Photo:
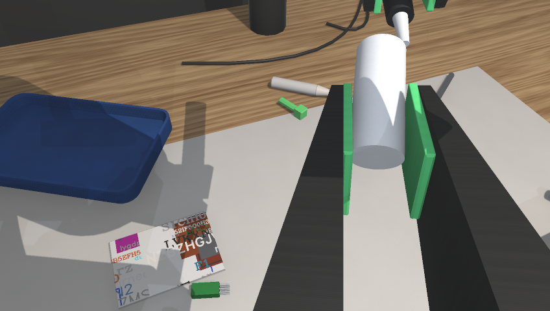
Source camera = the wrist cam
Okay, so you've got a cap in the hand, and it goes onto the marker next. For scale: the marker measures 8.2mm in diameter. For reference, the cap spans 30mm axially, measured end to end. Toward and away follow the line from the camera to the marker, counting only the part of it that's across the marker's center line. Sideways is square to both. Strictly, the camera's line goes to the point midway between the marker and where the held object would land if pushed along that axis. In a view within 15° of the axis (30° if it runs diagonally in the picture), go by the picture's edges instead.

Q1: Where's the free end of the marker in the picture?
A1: (404, 44)
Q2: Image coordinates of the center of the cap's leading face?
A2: (381, 50)
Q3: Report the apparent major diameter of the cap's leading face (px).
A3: 49 px
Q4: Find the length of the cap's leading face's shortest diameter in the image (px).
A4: 32 px
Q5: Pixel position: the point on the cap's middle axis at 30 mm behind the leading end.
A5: (375, 157)
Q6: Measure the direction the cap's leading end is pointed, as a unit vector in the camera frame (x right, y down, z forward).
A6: [0.15, -0.89, 0.42]
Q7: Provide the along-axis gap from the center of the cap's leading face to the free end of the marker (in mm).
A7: 4.7 mm
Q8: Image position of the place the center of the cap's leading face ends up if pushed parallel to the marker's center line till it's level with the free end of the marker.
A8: (379, 35)
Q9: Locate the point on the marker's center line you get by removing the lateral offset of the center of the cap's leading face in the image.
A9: (406, 58)
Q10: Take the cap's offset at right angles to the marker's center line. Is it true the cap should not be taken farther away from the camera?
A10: No
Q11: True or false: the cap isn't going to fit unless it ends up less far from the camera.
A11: False
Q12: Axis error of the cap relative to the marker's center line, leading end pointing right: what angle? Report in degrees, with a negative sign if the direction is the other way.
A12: 7.5
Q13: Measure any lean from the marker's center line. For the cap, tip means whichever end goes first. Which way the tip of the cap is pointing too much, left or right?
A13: It points too much to the right.
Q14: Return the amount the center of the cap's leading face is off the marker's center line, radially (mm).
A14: 7.8 mm
